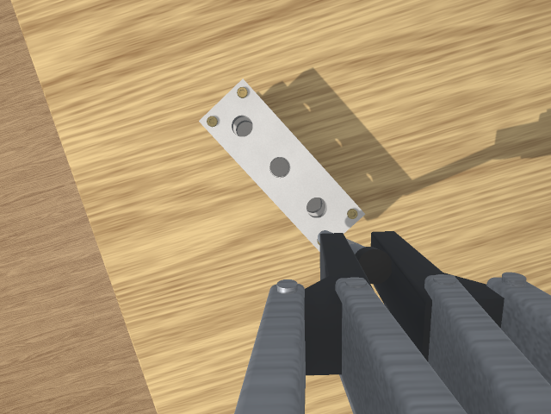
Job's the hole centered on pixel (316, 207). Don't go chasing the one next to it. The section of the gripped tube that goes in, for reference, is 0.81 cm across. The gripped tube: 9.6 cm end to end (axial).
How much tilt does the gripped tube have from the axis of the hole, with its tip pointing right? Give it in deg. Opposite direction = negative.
-1
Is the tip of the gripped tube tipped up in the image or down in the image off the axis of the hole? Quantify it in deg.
down, 6°
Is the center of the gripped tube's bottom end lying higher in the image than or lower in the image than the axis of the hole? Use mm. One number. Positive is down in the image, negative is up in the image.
14
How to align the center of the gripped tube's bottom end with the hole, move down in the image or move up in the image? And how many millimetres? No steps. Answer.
up, 14 mm
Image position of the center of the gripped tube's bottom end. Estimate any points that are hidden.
(324, 237)
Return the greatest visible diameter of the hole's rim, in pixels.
21 px
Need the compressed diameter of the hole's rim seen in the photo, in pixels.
20 px
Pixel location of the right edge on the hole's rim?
(327, 207)
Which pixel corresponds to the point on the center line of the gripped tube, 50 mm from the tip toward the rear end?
(343, 248)
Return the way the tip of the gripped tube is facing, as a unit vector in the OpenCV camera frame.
[-0.01, 0.00, 1.00]
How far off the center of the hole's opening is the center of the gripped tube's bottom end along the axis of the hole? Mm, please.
Hard to tell from nearly end-on: roughly 13 to 36 mm. A side view would help.
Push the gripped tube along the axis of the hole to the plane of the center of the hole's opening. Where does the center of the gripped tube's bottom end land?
(320, 231)
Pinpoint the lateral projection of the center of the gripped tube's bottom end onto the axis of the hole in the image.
(320, 211)
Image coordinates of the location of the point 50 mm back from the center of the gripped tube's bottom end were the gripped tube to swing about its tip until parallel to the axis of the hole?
(341, 261)
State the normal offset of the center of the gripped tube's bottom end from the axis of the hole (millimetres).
14 mm
